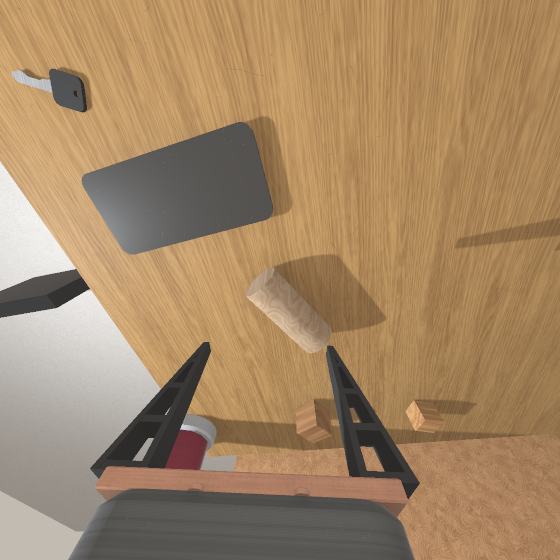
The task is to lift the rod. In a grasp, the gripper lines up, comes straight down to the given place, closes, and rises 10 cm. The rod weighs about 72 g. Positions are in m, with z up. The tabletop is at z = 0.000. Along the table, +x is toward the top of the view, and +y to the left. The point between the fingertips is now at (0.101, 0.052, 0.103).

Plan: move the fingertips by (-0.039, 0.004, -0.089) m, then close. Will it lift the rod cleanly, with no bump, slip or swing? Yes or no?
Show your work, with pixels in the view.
Open fingertips: (238, 314) and (306, 315)
Their height above the table: 0.014 m
Way in: a finger hits the rod at (307, 334).
Answer: No
